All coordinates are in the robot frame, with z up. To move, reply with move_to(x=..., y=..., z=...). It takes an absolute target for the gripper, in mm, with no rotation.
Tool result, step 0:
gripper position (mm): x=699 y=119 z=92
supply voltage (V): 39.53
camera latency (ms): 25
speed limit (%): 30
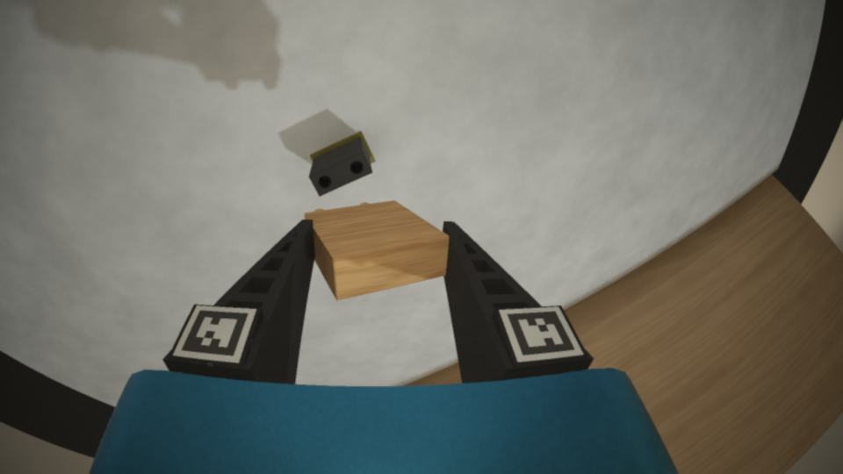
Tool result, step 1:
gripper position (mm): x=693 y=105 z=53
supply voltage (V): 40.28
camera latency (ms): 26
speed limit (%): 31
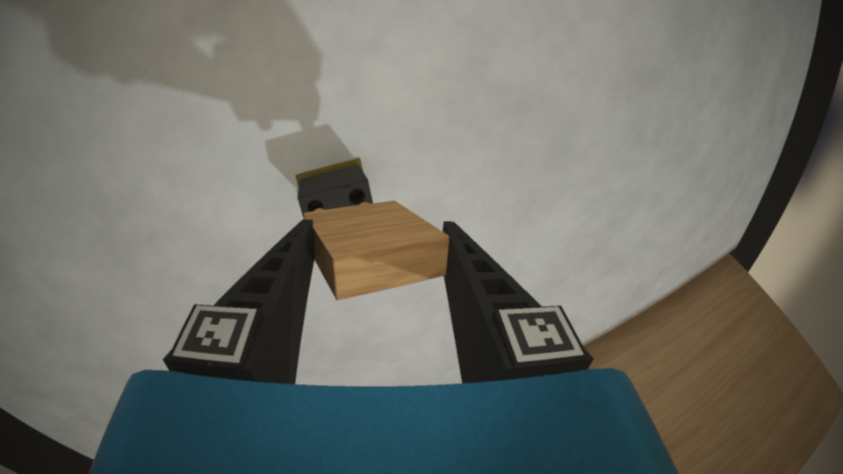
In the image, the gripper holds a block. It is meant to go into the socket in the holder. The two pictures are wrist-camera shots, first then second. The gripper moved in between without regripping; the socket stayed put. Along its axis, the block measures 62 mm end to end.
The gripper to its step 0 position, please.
move_to(x=699, y=119, z=92)
